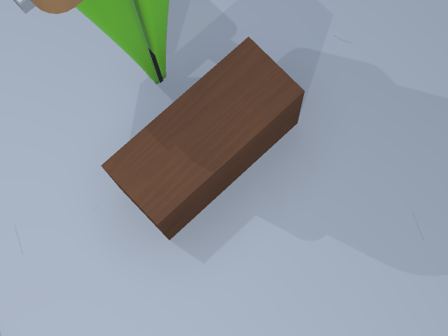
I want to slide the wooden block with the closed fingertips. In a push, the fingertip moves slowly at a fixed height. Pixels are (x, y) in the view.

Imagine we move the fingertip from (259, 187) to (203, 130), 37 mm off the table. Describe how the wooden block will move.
It slides along with almost no turn.
